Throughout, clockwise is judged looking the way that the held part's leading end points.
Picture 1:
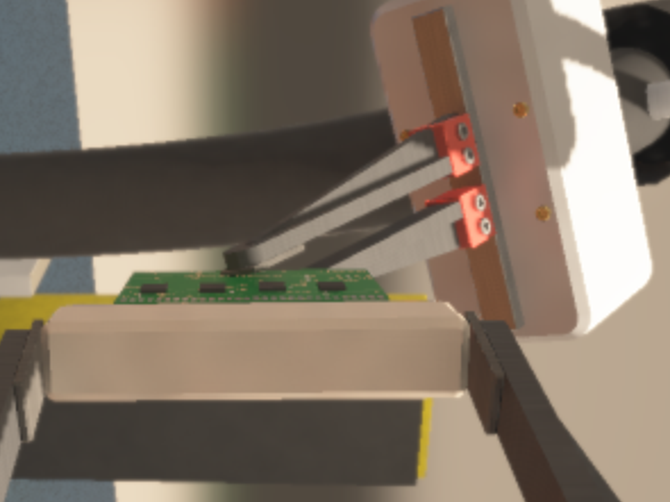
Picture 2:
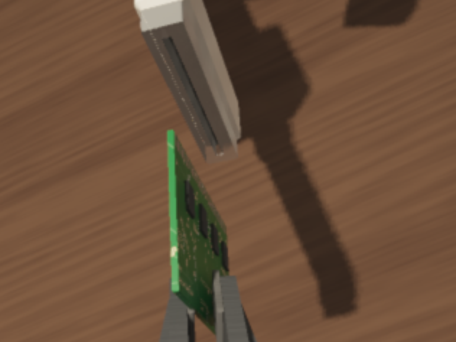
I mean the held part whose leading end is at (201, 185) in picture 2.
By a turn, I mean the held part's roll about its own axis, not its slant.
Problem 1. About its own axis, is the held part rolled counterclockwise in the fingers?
yes

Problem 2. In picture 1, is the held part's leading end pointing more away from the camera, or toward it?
toward

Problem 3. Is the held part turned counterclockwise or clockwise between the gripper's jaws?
counterclockwise
